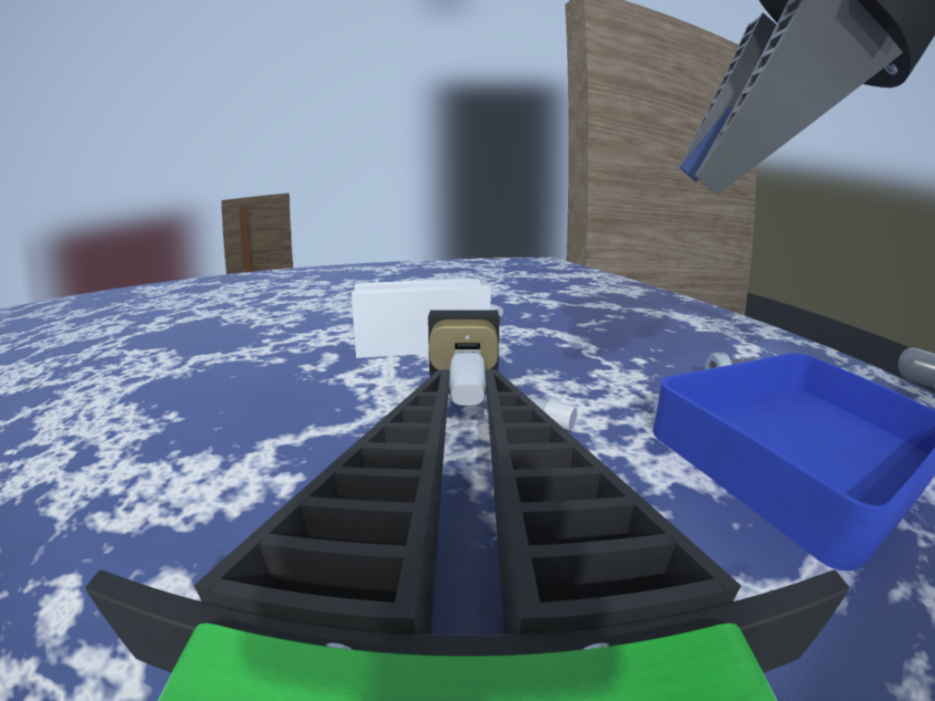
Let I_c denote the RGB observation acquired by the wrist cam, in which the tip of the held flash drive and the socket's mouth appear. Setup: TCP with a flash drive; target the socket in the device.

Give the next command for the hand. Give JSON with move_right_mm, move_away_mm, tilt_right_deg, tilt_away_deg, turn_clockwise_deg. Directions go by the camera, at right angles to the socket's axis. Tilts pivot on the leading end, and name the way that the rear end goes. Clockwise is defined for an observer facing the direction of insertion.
{"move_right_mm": 0.0, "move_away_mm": 0.0, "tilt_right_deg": 0, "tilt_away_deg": 0, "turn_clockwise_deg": 0}

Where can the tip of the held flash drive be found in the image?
(467, 354)

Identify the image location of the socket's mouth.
(467, 347)

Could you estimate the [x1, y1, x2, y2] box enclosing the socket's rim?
[454, 342, 480, 352]

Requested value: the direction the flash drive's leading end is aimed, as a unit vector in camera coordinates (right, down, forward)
[0.00, -0.31, 0.95]

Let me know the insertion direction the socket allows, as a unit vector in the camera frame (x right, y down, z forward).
[0.00, -0.31, 0.95]

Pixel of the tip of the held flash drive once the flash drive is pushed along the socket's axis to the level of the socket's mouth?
(467, 347)

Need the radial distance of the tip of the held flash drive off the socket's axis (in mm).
0.0 mm
